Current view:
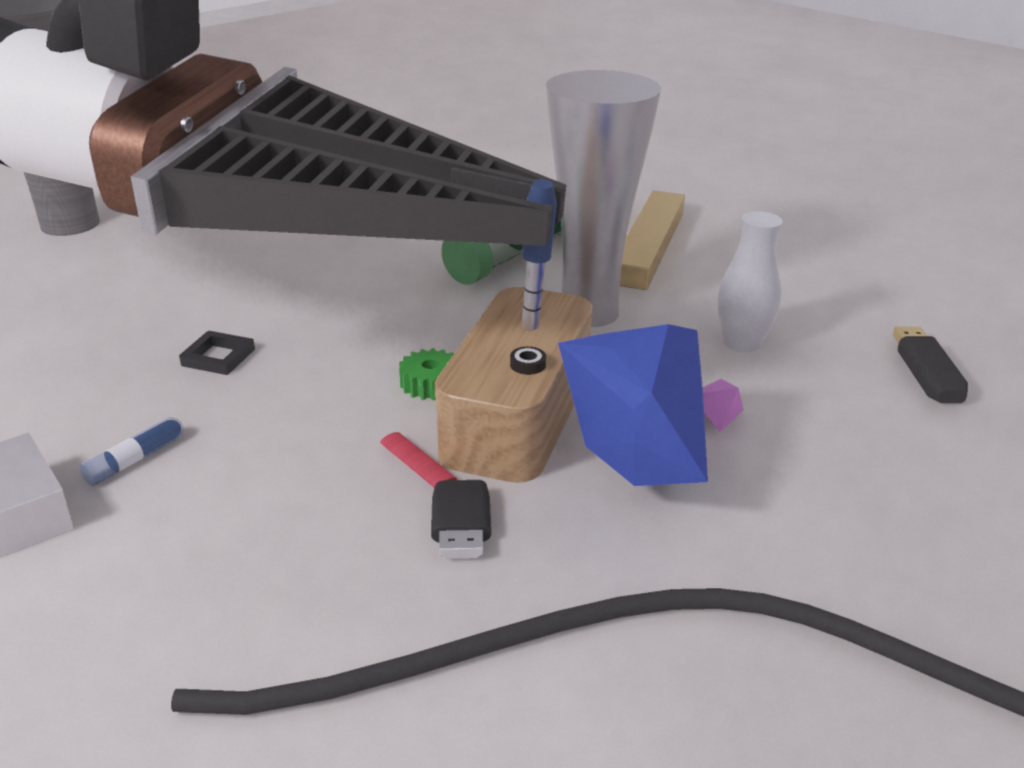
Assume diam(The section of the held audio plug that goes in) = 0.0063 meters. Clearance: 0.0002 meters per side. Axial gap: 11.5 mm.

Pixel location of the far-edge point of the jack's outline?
(528, 350)
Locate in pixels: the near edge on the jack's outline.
(528, 360)
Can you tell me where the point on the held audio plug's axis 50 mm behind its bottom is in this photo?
(541, 202)
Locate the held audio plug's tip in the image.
(530, 327)
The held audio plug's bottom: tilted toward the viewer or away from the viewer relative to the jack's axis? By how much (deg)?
Away, 6°
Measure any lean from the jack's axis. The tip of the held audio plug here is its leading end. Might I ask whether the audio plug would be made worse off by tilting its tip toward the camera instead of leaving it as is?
No
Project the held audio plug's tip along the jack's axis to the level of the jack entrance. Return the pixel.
(529, 354)
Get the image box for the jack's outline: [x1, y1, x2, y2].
[518, 350, 537, 360]
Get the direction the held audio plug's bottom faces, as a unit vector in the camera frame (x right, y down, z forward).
[-0.06, 0.77, 0.63]
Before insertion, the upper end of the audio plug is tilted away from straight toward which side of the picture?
Right
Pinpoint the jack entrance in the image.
(528, 355)
